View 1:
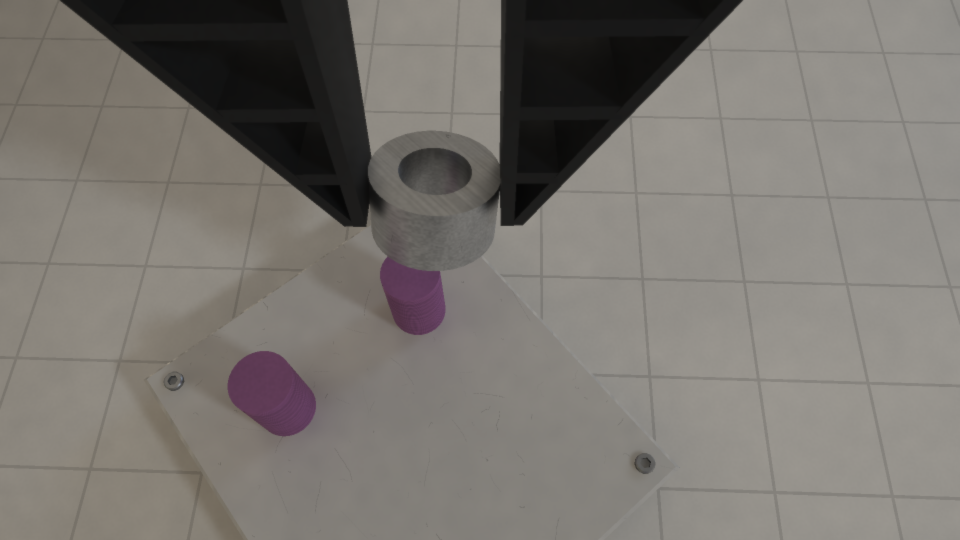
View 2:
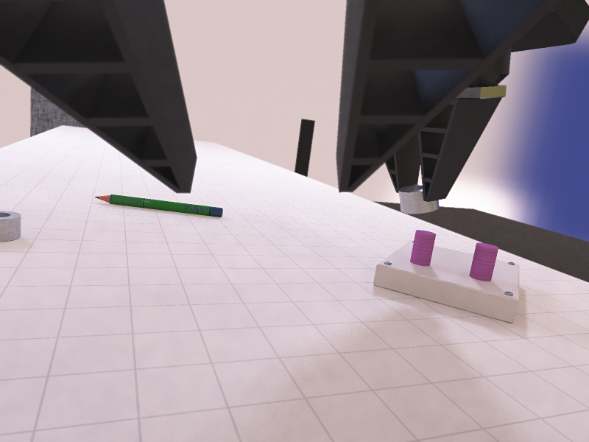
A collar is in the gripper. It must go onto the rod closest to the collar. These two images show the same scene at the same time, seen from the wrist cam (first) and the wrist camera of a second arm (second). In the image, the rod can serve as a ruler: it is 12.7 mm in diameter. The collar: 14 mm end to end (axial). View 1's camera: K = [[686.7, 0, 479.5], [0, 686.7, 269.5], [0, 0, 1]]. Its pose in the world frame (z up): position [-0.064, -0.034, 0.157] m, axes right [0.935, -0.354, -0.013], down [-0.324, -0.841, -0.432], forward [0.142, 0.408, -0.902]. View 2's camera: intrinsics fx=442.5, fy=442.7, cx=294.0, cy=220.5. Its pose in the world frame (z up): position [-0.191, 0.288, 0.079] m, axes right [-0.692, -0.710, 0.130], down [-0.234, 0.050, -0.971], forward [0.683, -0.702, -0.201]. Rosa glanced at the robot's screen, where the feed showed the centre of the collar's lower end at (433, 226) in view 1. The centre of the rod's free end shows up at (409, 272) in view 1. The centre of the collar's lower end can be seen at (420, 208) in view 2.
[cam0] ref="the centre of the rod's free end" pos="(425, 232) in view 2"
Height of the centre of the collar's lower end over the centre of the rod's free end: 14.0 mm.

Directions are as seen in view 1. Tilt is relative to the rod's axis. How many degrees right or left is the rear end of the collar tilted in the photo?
8.2° right.

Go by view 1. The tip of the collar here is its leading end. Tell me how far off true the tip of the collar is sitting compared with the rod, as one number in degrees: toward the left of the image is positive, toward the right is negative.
8.2°

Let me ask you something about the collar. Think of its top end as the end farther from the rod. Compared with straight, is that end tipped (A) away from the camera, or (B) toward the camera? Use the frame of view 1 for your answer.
A

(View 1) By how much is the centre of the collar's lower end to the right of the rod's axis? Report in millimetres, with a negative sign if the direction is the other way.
6.5

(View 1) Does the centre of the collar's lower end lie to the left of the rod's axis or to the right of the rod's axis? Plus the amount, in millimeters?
right, 6.5 mm

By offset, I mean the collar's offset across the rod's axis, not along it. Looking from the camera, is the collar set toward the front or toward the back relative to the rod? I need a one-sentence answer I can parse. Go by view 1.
It is set toward the back.
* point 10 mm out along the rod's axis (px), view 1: (404, 251)
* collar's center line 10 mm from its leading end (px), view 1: (434, 187)
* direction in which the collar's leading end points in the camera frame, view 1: [-0.07, 0.68, 0.73]
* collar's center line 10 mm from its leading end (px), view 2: (418, 193)
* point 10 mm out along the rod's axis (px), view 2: (428, 217)
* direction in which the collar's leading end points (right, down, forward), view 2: [0.18, 0.95, 0.24]
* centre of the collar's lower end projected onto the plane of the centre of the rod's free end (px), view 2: (415, 230)
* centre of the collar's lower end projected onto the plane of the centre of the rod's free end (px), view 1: (438, 259)
